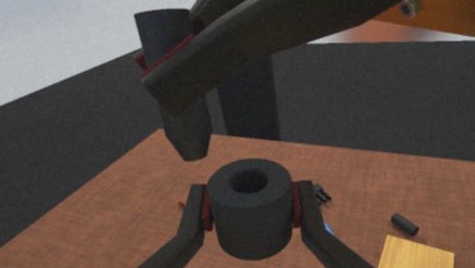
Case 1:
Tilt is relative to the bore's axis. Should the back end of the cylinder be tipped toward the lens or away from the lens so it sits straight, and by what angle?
Toward the lens, 12°

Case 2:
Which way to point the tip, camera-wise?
Away from the camera.

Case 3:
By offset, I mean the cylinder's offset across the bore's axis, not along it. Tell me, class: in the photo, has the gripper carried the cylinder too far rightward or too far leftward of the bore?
It has carried it too far leftward.

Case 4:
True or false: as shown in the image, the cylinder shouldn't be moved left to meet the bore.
True

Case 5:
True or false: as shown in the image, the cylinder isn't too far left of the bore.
False

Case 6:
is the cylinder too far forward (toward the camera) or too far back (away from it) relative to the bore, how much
too far forward, 8.2 mm

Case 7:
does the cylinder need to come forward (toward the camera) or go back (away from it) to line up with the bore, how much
back, 8.2 mm

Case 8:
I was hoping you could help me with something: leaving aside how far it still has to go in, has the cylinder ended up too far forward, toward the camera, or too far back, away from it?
forward
